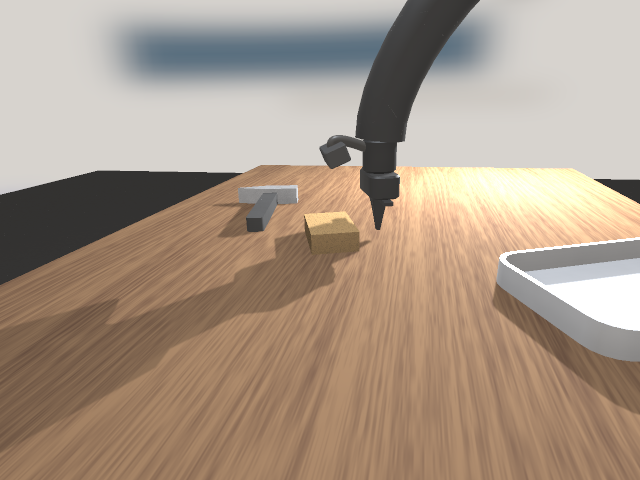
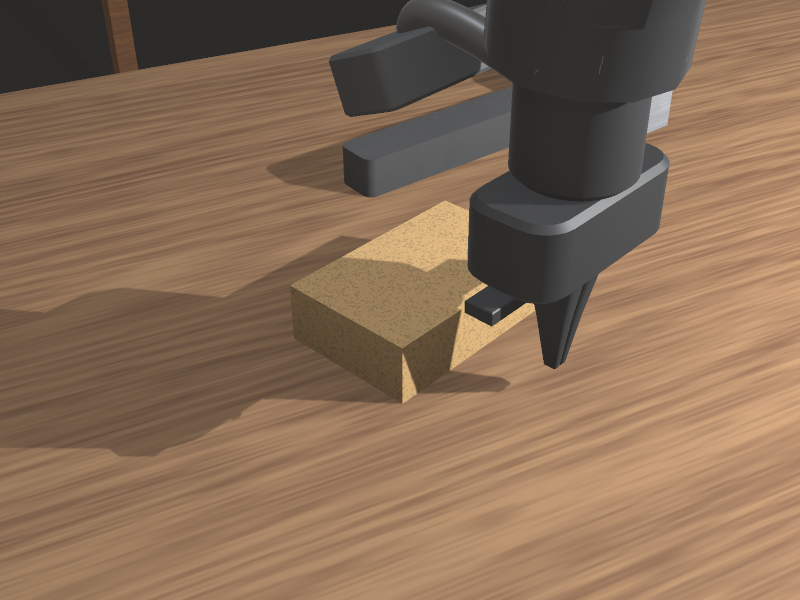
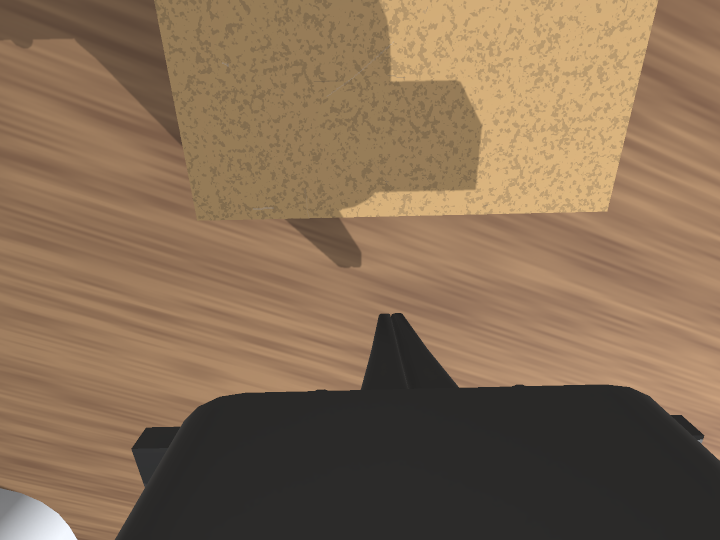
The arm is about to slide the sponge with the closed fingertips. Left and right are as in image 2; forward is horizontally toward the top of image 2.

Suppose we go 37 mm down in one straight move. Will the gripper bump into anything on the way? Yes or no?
Yes
